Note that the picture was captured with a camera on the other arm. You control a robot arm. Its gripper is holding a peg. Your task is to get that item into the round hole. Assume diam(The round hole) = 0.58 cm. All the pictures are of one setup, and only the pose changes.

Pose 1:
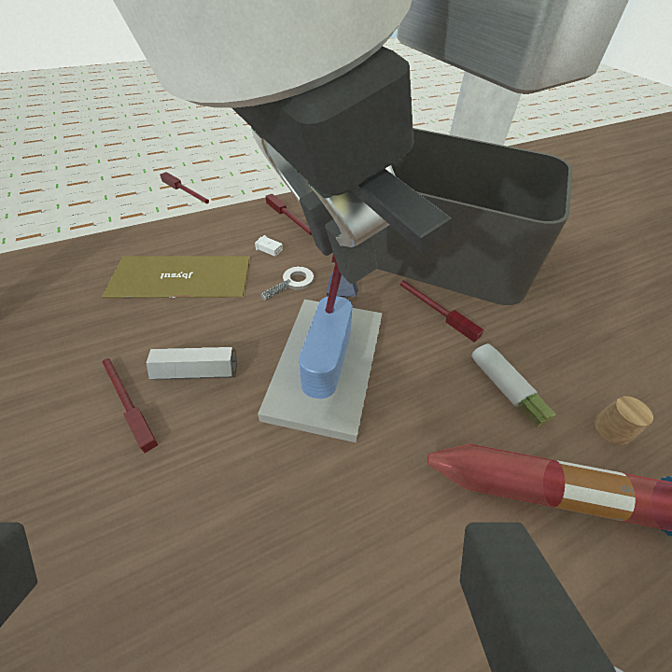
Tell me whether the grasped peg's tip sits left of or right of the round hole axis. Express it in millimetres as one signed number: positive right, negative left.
-0.4

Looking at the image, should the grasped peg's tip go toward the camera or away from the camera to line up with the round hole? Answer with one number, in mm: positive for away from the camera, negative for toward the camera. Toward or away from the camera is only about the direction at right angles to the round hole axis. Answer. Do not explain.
3.9
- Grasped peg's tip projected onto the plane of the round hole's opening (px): (329, 314)
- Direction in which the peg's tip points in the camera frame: [-0.14, 0.49, 0.86]

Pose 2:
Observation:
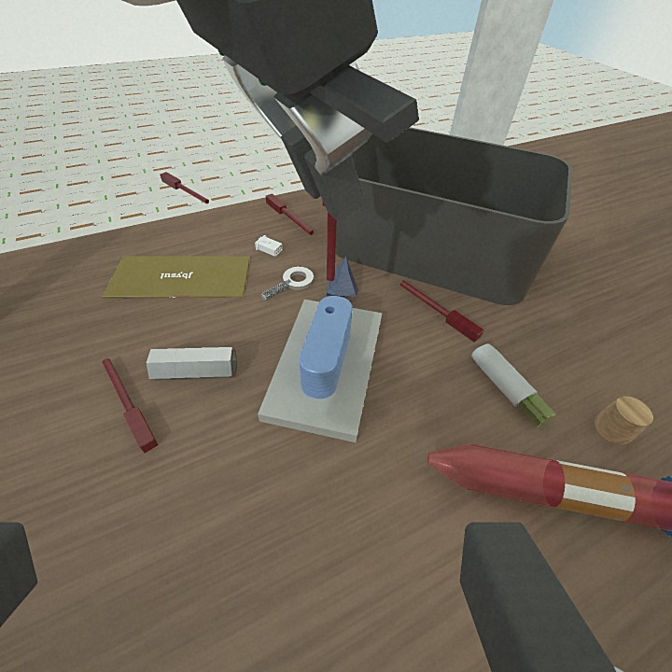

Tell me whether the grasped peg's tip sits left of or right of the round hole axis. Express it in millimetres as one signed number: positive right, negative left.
0.0

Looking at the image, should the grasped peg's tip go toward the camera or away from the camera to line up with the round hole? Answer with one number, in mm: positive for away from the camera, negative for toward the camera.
0.0
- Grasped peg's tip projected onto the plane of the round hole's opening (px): (329, 309)
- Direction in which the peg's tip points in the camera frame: [-0.03, 0.66, 0.75]

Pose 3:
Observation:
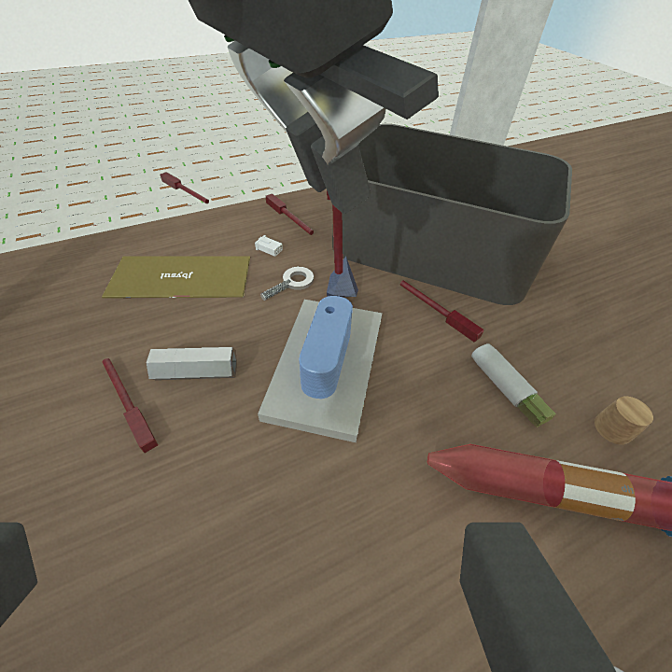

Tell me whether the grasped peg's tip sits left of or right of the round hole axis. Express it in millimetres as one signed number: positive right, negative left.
4.4

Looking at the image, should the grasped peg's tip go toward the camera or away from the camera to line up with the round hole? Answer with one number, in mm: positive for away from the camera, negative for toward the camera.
-2.3
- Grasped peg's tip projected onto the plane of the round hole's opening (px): (337, 307)
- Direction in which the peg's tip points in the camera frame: [0.02, 0.63, 0.78]
